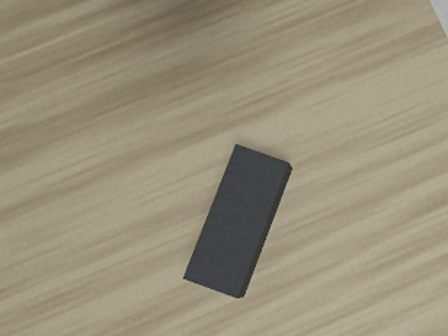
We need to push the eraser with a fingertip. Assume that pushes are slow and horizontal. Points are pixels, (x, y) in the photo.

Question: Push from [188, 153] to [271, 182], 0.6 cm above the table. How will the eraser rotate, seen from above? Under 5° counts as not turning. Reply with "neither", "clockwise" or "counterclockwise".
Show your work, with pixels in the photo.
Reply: In the photo, it goes mostly right.
The center of mass is at [239, 221].
The push's line passes above the center of mass.
Pushing right, above the center of mass, turns it clockwise.
Answer: clockwise
